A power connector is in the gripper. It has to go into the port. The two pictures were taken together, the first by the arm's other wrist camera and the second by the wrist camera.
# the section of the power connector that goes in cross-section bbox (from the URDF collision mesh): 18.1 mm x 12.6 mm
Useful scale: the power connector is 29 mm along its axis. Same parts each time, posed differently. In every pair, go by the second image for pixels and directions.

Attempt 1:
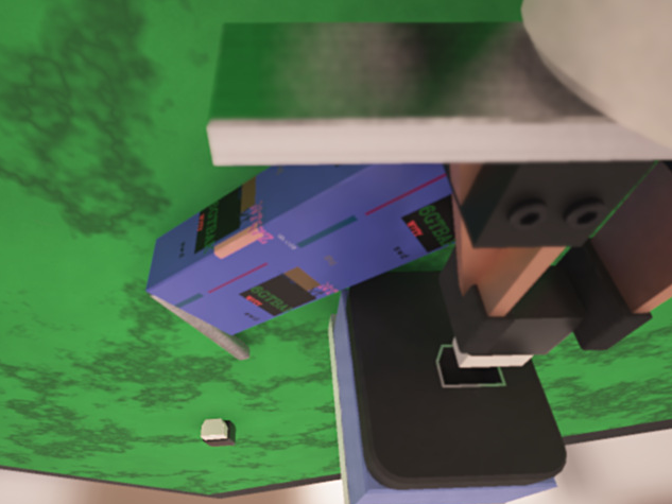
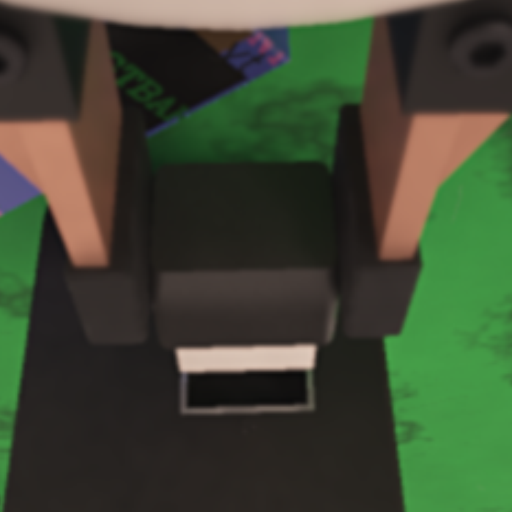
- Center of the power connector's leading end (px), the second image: (245, 328)
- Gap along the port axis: 13.2 mm

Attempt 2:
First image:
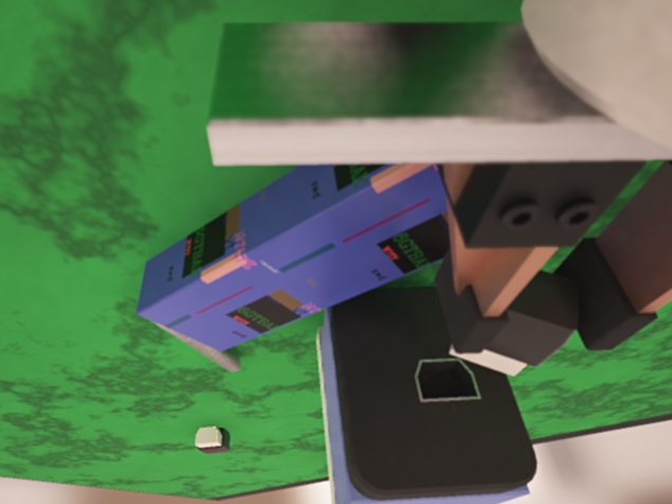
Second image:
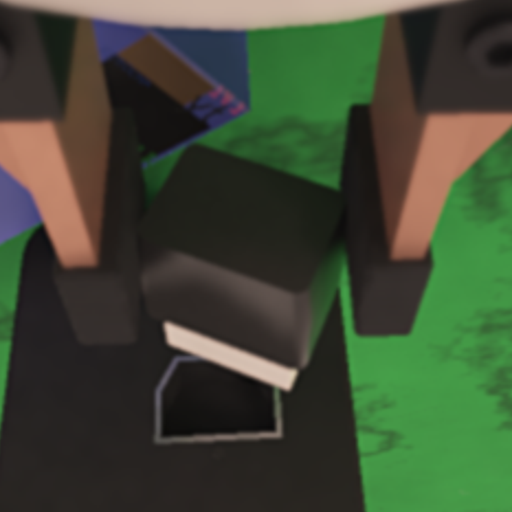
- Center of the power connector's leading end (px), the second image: (245, 328)
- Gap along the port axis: 22.3 mm

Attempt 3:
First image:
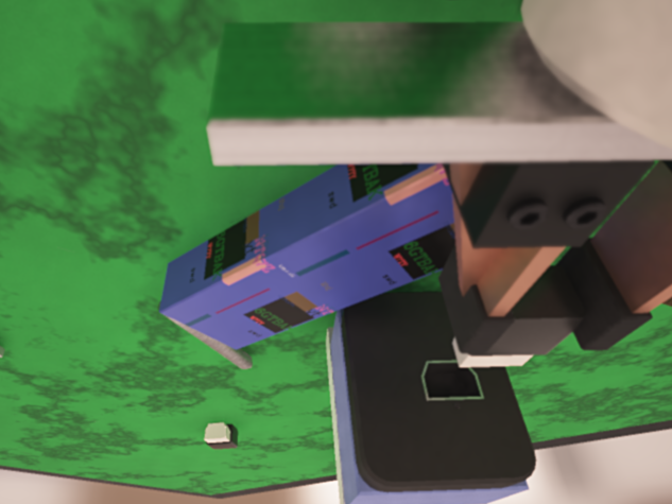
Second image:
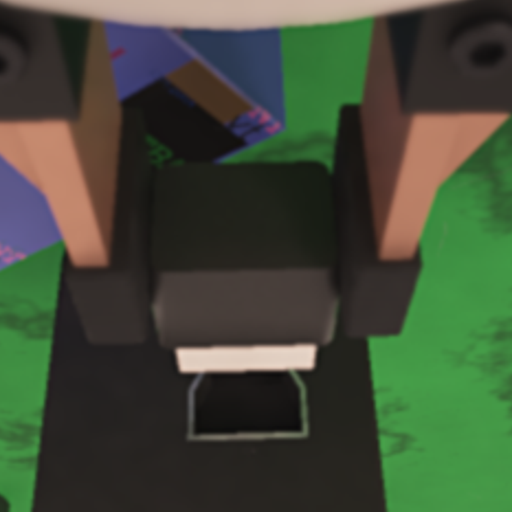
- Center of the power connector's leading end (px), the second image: (245, 328)
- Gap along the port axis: 29.7 mm

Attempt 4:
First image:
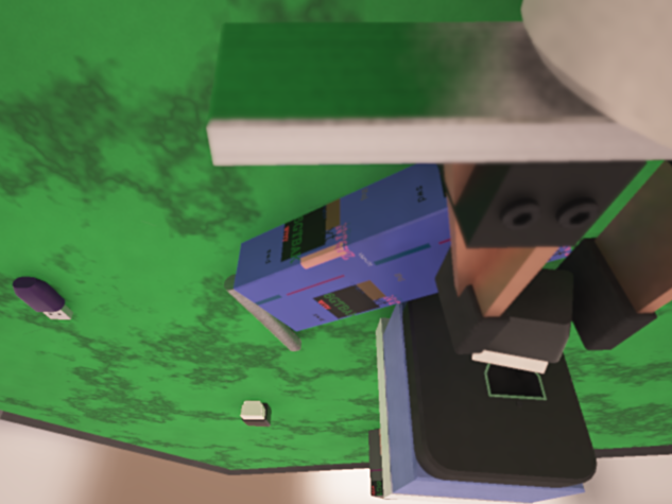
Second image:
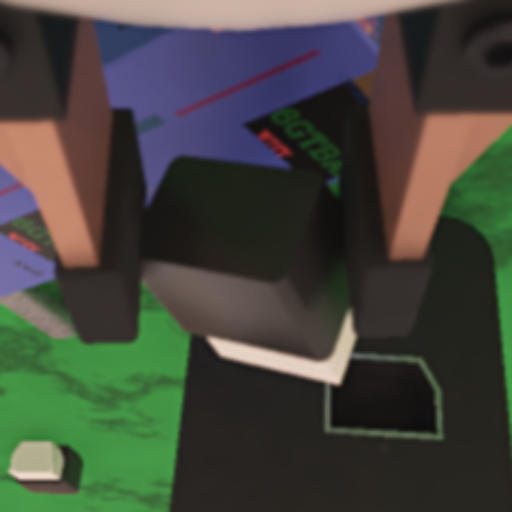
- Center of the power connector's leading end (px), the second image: (294, 329)
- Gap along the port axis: 32.7 mm
